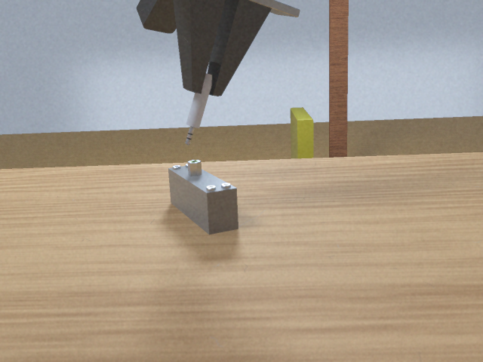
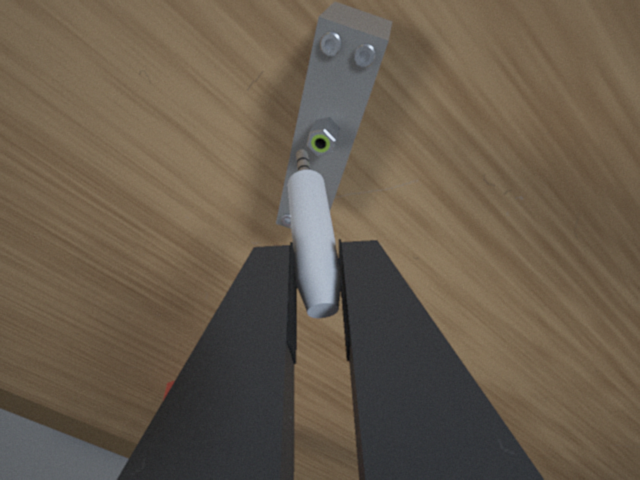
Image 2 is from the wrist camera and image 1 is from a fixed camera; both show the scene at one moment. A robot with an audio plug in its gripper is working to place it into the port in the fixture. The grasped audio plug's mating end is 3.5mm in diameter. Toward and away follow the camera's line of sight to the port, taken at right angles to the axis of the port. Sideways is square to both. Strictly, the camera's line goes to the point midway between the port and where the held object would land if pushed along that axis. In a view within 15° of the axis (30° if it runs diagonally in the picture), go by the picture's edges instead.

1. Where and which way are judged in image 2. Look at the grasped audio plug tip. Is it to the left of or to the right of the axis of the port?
Left
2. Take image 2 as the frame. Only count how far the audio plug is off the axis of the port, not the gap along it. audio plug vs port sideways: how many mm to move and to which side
4.1 mm, right
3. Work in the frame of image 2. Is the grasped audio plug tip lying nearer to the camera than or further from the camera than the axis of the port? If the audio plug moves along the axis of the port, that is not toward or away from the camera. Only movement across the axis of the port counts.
Nearer
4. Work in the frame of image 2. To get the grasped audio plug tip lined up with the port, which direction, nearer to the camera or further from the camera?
Further
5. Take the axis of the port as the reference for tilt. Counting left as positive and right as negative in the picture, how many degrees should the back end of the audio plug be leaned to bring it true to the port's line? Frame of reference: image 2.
19.7°
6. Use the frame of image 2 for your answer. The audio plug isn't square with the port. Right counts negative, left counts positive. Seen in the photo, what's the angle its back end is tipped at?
-19.7°
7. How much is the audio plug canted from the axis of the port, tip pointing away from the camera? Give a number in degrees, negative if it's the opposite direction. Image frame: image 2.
-1.2
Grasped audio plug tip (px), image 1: (187, 144)
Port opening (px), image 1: (194, 161)
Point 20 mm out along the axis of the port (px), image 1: (192, 134)
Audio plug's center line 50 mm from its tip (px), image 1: (206, 77)
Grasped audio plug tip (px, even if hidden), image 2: (301, 153)
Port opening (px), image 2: (320, 143)
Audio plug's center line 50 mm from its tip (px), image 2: (321, 298)
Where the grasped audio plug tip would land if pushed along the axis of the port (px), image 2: (310, 134)
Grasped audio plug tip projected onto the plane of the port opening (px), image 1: (188, 161)
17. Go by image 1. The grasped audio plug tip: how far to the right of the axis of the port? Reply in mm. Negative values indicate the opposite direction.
-4.3
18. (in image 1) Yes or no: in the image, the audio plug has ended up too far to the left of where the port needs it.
Yes
